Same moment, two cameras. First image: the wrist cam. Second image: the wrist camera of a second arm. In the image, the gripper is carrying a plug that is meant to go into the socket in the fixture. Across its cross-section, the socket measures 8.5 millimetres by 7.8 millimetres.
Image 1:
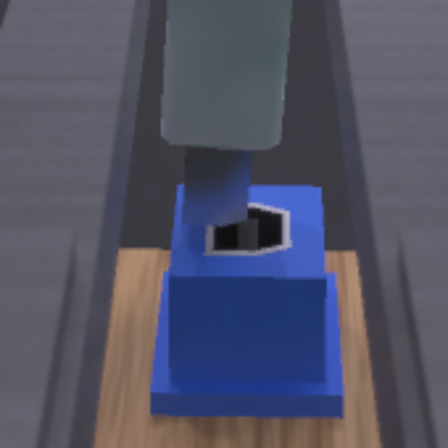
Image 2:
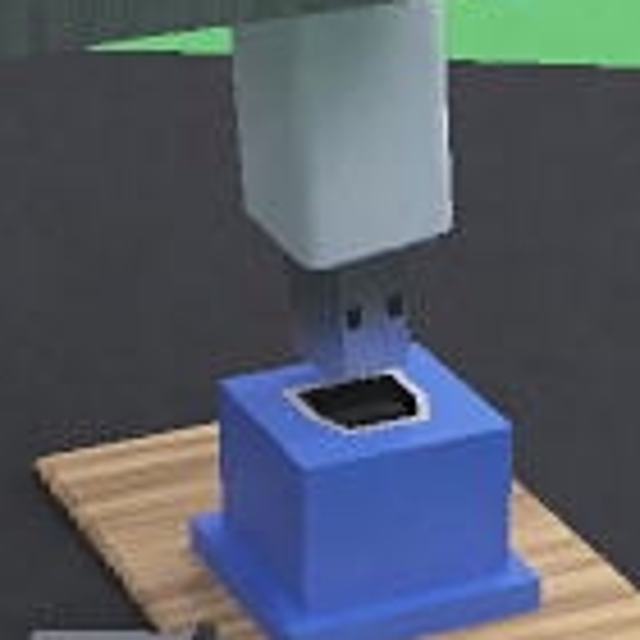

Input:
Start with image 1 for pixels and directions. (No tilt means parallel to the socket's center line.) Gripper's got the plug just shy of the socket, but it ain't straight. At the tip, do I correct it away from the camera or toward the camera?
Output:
Toward
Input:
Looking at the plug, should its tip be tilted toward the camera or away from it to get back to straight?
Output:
toward
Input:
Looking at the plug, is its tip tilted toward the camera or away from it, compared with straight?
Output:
away
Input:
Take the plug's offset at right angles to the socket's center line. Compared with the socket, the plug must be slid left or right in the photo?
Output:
Right
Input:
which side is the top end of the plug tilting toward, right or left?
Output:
right
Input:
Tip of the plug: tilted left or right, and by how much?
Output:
Left by 3.5°
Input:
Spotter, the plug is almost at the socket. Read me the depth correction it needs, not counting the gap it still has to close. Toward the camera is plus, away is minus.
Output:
+1.4 mm
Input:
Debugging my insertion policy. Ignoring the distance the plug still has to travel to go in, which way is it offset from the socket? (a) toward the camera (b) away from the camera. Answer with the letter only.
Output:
b
